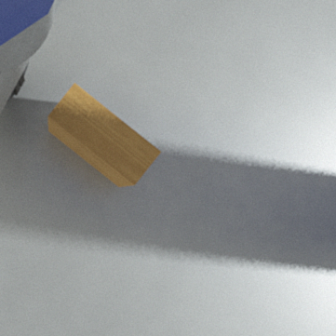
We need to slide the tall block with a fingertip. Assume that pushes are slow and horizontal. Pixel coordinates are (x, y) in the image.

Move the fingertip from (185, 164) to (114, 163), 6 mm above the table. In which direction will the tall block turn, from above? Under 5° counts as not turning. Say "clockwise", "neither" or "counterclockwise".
clockwise
